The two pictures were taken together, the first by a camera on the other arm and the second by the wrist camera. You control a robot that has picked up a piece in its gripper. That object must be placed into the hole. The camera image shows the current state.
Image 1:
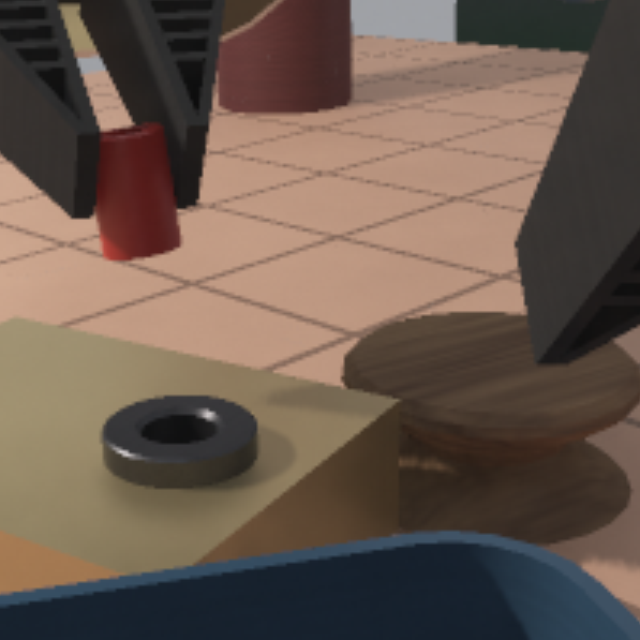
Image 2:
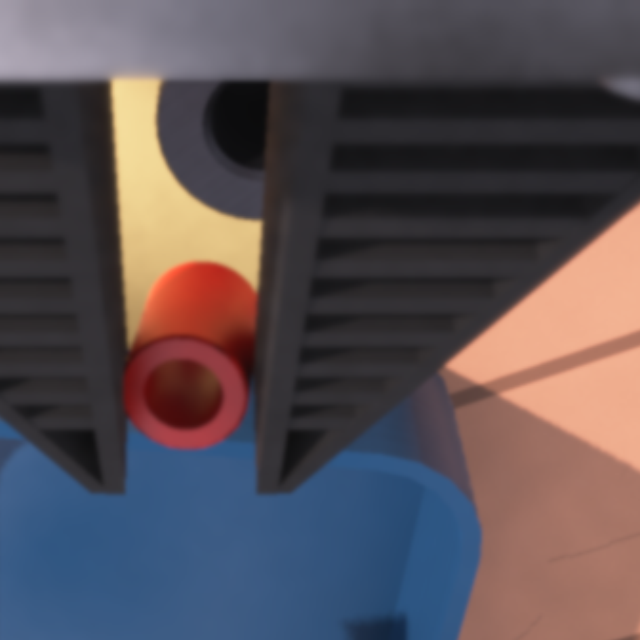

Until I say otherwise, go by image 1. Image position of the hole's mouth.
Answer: [179, 425]
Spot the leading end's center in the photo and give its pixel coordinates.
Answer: [142, 249]
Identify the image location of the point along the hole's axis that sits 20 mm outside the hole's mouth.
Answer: [172, 296]
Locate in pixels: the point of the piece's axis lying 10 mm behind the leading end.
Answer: [130, 175]
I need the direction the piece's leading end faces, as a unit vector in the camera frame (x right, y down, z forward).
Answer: [0.16, 0.95, 0.27]
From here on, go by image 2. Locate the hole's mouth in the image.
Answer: [263, 124]
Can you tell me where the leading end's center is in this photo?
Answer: [204, 314]
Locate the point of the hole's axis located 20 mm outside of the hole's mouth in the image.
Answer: [265, 207]
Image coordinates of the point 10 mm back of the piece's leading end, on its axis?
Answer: [191, 363]
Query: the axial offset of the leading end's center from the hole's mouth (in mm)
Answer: 29
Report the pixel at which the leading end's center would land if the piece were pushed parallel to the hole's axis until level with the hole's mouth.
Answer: [210, 179]
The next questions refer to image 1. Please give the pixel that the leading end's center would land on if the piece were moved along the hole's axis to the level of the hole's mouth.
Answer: [154, 449]
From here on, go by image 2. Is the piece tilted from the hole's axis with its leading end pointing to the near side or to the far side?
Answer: Far side
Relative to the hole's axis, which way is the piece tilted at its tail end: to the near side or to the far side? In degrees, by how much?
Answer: 6° to the near side
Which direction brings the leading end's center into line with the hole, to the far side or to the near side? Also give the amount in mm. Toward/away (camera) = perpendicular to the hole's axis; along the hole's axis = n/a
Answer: 6 mm to the near side
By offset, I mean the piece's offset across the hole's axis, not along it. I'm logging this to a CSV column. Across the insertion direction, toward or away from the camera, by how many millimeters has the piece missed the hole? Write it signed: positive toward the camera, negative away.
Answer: -6
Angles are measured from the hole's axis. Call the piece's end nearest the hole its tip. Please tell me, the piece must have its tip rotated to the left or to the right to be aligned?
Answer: To the left.
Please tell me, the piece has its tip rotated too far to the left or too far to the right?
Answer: Too far to the right.
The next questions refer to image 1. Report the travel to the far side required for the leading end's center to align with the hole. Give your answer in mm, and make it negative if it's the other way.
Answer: 8
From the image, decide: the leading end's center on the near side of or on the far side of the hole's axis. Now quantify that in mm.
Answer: 8 mm to the near side
